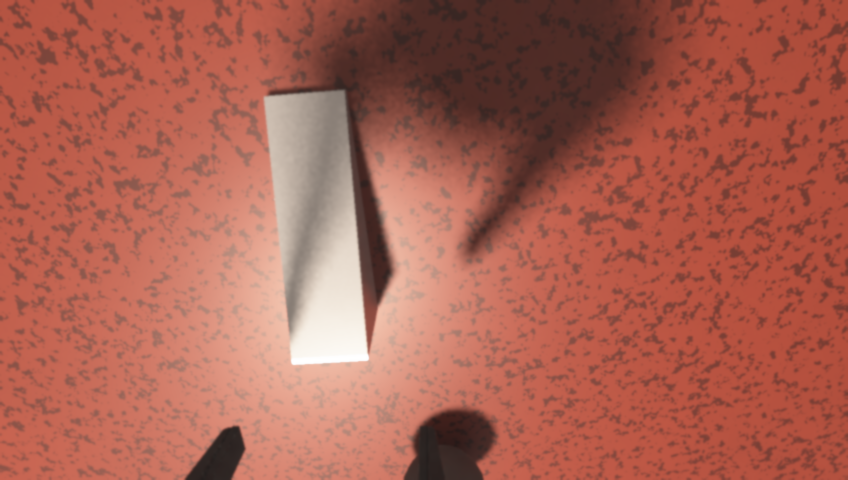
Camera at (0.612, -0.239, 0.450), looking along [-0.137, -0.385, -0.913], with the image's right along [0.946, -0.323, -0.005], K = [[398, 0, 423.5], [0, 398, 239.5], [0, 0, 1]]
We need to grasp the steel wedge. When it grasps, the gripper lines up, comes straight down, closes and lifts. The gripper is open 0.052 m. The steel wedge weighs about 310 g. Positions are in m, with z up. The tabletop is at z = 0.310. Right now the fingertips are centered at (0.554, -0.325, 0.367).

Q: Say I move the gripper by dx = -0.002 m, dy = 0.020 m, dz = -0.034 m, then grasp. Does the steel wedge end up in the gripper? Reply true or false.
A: true

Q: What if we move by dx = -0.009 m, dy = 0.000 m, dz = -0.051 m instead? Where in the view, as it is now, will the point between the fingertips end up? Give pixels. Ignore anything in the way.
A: (337, 336)

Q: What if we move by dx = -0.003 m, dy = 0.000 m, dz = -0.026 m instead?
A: (337, 375)
